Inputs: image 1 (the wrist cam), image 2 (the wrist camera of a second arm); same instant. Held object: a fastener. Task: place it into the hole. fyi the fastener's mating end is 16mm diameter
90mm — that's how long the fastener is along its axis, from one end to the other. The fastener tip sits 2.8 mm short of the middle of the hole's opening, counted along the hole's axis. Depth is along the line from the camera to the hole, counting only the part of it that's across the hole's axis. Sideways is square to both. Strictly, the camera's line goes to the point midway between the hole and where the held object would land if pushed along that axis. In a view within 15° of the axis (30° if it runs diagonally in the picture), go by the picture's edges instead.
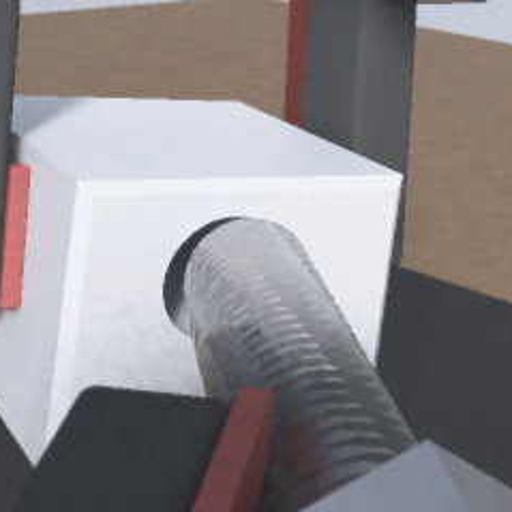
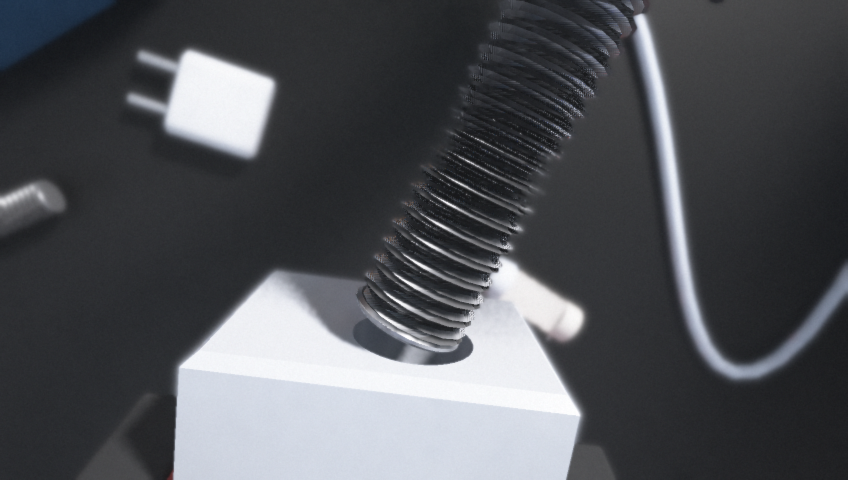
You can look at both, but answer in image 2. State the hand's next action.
Swing the fastener's rear end 19° left, pivoting on its tip. Move the fastener 1.3 mm right and 1.4 mm to the far side. Then slide it straight in.
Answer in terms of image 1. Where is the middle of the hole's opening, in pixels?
(226, 278)
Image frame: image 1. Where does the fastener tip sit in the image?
(246, 275)
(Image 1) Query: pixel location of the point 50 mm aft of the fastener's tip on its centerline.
(313, 447)
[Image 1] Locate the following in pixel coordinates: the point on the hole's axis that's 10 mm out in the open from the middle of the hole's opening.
(260, 304)
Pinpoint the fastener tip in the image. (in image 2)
(406, 320)
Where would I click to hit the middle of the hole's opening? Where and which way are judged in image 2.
(413, 336)
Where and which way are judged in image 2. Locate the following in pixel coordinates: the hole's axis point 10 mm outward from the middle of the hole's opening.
(423, 268)
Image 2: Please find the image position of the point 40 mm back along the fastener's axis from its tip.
(554, 40)
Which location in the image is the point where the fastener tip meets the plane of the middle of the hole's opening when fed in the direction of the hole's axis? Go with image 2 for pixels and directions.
(403, 339)
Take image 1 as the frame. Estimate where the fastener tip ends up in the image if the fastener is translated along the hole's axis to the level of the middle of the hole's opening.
(237, 268)
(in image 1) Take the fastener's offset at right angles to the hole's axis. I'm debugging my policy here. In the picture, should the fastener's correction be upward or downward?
Downward
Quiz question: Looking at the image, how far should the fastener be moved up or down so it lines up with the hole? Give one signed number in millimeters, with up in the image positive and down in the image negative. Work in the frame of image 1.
-1.8 mm
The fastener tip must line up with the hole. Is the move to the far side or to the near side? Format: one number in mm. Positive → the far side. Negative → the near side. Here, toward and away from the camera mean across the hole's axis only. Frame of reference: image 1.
-0.3
